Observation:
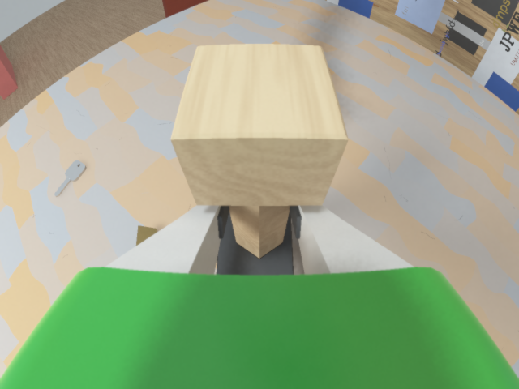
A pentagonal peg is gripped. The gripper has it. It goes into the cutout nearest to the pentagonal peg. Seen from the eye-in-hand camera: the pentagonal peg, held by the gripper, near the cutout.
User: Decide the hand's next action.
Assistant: It's lined up and straight, so slide it straight in.
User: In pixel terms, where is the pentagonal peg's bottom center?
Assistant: (259, 235)
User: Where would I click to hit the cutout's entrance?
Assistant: (259, 236)
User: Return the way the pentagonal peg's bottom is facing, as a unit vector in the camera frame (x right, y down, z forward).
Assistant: [0.00, 0.49, 0.87]
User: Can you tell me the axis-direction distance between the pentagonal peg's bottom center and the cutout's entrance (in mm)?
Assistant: 1.7 mm
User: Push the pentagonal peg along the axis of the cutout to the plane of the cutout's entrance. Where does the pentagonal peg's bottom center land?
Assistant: (259, 236)
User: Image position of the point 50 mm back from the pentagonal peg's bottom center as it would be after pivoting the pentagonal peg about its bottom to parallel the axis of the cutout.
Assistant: (259, 203)
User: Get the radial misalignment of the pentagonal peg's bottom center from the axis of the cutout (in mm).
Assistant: 0.0 mm
